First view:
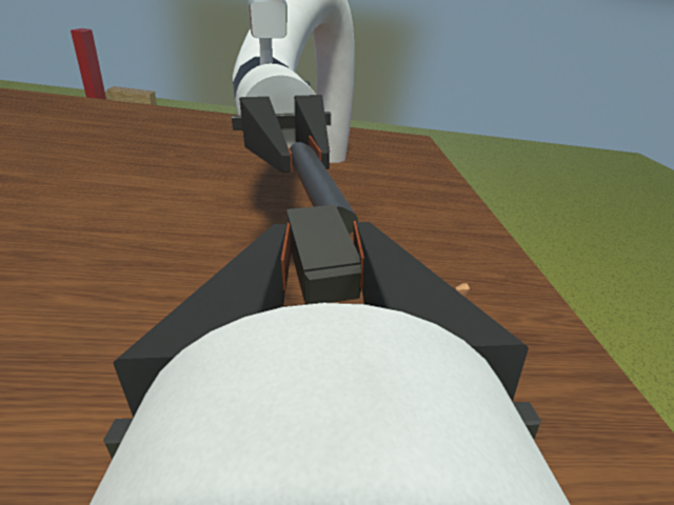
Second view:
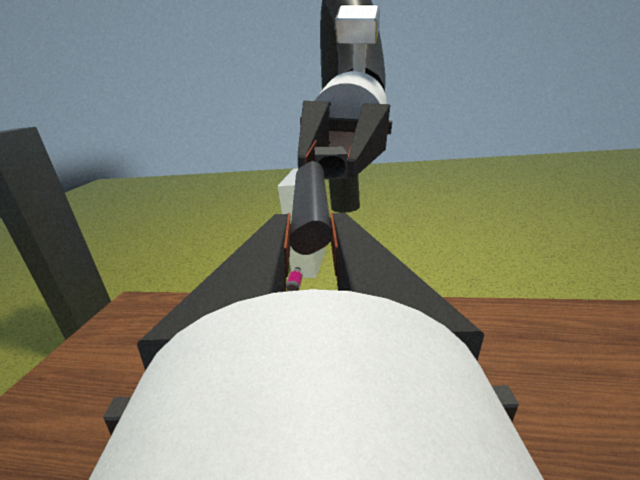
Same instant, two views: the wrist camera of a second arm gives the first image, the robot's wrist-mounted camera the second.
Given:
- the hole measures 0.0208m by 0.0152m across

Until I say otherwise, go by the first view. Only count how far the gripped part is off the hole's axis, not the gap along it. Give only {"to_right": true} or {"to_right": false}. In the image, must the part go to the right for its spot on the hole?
{"to_right": false}

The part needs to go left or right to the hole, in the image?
Left

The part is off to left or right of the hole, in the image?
Right

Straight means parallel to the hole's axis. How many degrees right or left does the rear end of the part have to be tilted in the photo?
2° right.

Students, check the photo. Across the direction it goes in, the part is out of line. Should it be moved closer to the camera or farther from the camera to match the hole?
Closer

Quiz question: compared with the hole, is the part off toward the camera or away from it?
Away from it

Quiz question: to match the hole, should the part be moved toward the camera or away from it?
Toward it

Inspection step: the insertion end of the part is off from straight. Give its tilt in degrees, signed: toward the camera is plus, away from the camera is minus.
5°

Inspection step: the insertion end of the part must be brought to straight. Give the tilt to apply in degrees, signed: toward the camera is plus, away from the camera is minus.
-5°

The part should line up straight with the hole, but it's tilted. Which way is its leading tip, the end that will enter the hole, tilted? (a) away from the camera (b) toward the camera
b
